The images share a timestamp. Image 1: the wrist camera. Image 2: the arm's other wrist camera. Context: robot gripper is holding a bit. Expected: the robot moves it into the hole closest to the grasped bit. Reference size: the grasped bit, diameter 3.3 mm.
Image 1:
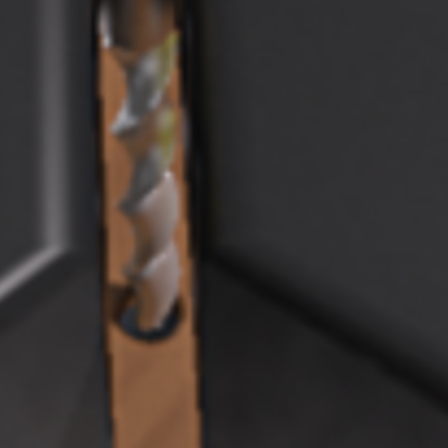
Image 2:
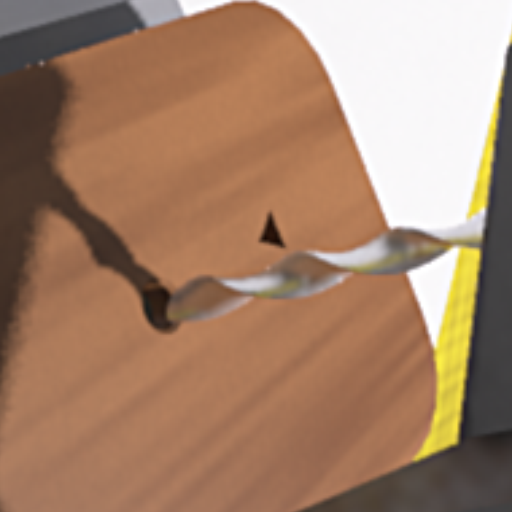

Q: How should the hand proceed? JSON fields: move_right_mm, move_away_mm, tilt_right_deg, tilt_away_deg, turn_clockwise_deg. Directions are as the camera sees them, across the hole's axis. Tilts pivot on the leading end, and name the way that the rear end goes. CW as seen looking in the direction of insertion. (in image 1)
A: {"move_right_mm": -0.1, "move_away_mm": 0.1, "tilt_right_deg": 0, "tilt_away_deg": 0, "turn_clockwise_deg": 0}
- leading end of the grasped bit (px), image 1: (151, 304)
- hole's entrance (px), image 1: (149, 312)
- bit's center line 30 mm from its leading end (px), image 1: (138, 36)
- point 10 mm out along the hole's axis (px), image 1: (145, 237)
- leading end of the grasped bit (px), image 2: (177, 303)
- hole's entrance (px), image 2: (162, 305)
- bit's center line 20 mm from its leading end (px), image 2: (417, 245)
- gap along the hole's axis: 1 mm
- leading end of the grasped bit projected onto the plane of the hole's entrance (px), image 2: (163, 307)
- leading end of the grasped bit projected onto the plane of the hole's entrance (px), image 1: (151, 312)
